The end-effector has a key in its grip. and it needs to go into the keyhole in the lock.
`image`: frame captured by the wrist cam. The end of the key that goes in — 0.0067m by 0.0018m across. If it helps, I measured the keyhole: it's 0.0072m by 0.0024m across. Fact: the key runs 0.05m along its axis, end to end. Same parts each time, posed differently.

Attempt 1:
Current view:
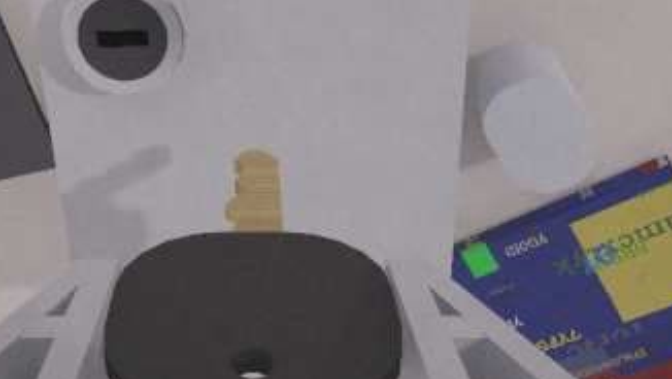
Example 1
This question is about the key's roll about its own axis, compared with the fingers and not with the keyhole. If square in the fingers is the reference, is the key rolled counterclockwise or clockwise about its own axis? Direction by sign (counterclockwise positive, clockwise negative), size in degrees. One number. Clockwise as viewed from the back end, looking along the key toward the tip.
0
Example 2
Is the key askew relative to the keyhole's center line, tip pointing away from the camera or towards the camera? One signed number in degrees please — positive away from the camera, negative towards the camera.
0
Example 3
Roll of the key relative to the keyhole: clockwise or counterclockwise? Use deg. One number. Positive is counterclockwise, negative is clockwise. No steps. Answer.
-2
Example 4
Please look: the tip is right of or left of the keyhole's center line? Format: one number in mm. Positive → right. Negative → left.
20.4
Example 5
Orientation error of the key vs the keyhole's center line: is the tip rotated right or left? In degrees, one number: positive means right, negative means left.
0
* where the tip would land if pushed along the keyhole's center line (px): (253, 123)
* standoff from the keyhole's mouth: 10.7 mm

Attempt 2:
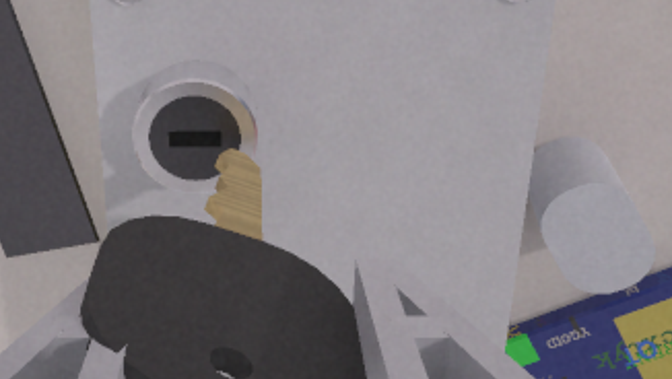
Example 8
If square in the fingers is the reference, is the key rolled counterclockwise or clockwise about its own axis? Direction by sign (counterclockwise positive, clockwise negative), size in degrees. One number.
-21
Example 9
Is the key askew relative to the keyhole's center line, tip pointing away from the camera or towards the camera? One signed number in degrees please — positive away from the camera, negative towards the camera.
-2
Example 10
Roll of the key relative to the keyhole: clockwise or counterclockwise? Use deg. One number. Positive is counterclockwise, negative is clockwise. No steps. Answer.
-21
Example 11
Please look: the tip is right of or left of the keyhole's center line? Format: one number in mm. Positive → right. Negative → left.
5.6
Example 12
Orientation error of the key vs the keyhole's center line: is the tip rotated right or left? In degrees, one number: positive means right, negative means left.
1
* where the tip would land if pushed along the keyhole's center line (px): (235, 147)
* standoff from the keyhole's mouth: 3.0 mm

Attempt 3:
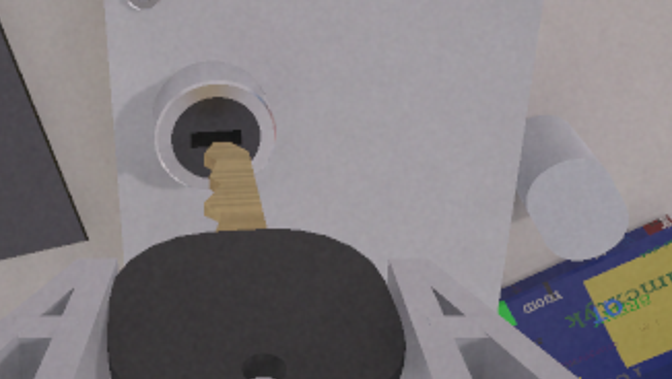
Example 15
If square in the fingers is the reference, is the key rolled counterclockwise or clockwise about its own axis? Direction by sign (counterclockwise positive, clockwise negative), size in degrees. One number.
-1
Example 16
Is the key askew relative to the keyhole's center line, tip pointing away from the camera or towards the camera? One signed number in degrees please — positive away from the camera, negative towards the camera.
-3
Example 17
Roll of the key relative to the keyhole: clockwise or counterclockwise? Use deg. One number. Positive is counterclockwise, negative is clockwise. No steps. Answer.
0
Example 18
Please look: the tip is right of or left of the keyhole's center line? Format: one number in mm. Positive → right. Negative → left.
0.4
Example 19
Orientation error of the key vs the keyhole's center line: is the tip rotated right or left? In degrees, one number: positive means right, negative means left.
2
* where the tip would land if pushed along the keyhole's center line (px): (216, 129)
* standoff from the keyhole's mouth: 6.2 mm

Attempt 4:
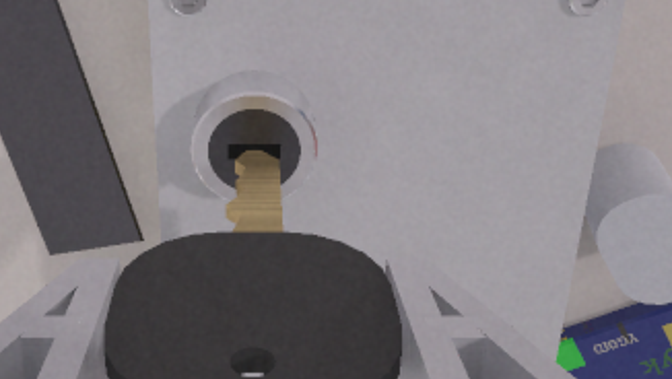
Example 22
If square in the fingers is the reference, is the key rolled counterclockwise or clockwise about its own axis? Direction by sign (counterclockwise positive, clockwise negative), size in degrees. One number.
0
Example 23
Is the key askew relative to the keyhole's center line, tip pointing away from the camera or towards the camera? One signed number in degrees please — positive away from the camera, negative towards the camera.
0
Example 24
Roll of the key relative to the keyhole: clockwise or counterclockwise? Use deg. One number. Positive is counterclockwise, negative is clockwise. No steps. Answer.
0
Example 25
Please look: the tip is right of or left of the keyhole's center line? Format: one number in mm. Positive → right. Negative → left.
-0.1
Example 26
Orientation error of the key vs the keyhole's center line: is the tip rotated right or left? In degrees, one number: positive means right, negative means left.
0
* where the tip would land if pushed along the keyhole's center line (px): (253, 152)
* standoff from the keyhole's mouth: 1.3 mm

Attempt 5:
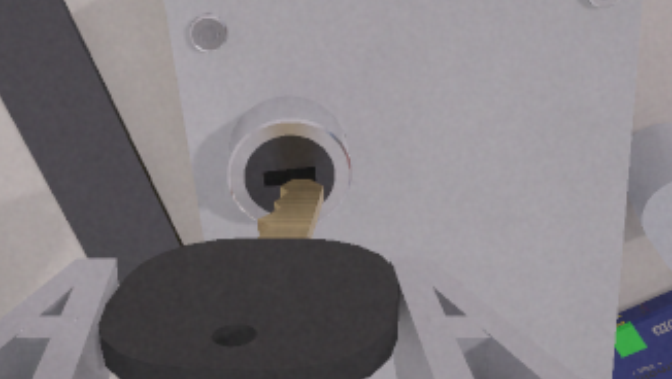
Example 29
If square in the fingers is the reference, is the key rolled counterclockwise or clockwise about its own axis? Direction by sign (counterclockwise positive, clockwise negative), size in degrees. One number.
4
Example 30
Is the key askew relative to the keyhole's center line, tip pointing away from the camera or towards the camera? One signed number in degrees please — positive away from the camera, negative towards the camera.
10
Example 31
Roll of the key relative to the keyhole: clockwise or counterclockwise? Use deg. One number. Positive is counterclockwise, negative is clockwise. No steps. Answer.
-2
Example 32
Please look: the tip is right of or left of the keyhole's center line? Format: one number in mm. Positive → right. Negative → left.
1.5
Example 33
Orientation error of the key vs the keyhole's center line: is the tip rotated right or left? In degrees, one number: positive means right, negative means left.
10
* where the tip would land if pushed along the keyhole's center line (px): (300, 177)
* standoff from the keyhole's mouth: 2.3 mm

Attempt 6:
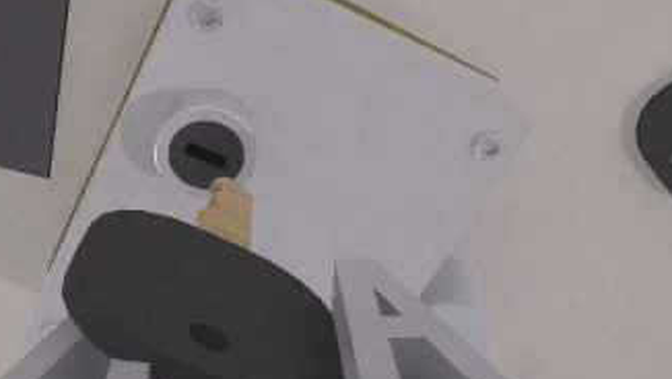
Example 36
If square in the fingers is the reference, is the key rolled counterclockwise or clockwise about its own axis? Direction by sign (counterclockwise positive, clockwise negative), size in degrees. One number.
-25
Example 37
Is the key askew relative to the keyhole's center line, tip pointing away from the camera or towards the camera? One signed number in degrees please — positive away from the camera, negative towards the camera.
9
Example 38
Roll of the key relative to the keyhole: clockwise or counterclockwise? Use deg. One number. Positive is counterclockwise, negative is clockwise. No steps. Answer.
1
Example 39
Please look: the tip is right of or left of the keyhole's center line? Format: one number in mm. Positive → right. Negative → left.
3.8
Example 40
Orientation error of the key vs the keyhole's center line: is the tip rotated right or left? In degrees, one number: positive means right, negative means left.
2
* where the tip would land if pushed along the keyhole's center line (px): (232, 118)
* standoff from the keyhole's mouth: 23.1 mm

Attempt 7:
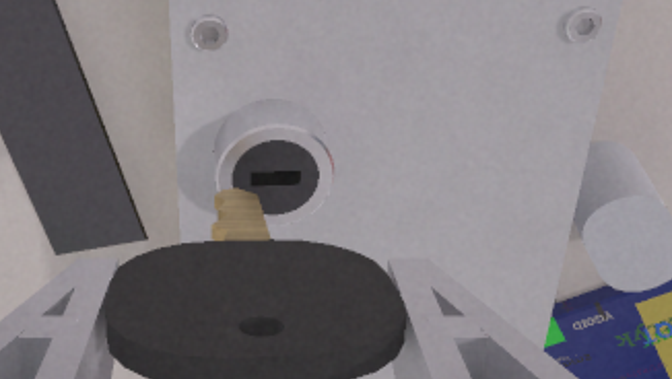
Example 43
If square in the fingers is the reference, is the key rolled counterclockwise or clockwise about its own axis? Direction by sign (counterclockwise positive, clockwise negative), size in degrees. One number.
0
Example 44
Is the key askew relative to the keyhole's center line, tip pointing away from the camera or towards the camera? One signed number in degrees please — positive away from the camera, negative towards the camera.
15
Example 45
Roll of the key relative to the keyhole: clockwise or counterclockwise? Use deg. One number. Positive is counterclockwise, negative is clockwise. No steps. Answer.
-1
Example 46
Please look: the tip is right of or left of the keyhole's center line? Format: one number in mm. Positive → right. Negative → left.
-6.5
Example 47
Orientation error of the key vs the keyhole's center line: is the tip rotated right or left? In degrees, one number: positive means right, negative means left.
-3
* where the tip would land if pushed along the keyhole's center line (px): (229, 173)
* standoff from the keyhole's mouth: 5.8 mm

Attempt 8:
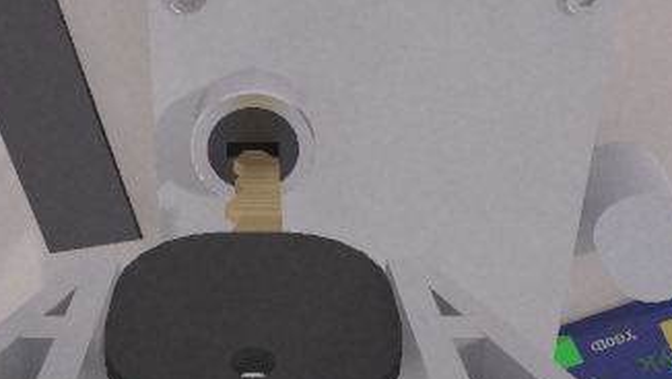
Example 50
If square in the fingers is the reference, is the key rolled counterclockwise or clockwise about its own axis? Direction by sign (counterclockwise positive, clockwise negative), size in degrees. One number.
0
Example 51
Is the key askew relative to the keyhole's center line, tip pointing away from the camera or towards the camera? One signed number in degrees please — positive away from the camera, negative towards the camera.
0
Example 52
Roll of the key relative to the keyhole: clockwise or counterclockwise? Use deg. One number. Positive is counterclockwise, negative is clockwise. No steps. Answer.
0
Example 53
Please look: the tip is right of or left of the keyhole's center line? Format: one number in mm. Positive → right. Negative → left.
0.0
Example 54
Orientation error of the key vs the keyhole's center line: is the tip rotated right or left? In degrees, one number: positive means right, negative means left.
0
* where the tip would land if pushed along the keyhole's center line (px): (253, 149)
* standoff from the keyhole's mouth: 2.1 mm
